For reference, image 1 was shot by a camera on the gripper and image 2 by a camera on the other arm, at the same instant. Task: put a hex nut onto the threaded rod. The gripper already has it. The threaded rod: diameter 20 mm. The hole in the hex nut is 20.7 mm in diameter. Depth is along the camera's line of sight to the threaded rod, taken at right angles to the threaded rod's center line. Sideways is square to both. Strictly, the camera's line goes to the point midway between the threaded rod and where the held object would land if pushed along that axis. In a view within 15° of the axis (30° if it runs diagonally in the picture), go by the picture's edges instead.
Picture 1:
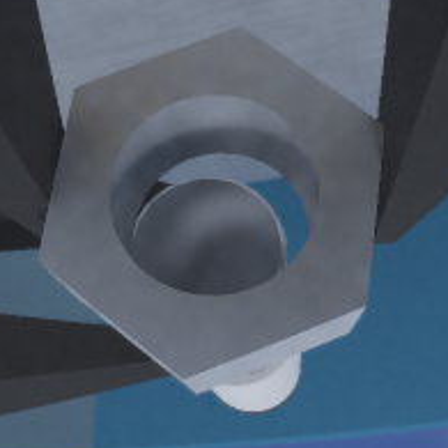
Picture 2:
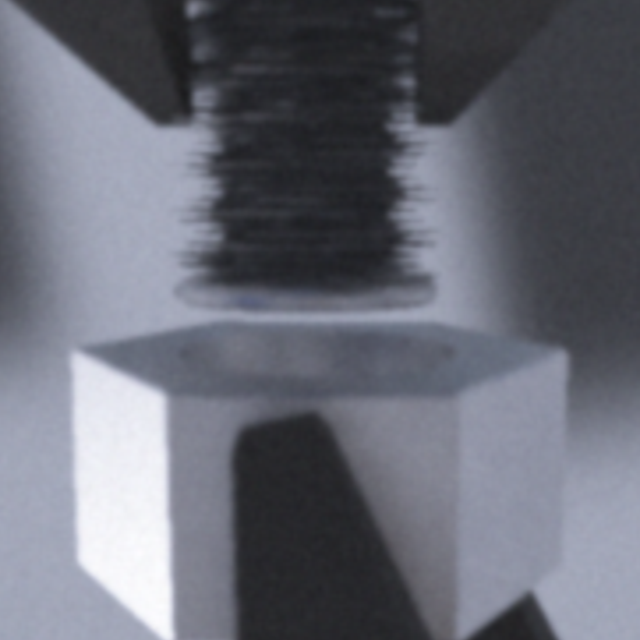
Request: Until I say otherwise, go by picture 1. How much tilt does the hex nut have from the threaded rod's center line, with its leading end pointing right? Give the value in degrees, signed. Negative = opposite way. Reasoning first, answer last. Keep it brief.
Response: Leading end at [221, 236]
10 mm back along its center line: [217, 212]
If it were straight, that would be at [213, 211]
The difference has a component of 3.4 px right
At about 9.5 px/mm, that's 3.4 / 9.5 = 0.4 mm
Its tail end leans asin(0.4 / 10) = 2° that way, so its leading end points left
So: -2
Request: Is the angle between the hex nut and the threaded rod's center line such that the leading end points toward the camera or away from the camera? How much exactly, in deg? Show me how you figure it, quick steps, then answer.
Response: Leading end at [221, 236]
10 mm back along its center line: [217, 212]
If it were straight, that would be at [213, 211]
The difference has a component of 1.7 px toward the camera
At about 9.05 px/mm, that's 1.7 / 9.05 = 0.2 mm
Its tail end leans asin(0.2 / 10) = 1° that way, so its leading end points away from the camera
So: away, 1°
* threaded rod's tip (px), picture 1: [206, 249]
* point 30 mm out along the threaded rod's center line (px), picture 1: [171, 164]
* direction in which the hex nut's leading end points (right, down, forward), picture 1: [0.01, 0.28, 0.96]
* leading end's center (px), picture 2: [318, 351]
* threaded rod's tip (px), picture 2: [305, 301]
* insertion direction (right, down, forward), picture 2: [0.00, -1.00, 0.08]
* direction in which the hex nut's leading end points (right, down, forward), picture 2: [0.00, -1.00, 0.03]
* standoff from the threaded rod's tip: 3.9 mm
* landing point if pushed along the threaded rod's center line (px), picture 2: [318, 299]
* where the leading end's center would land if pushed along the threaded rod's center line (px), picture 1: [224, 245]
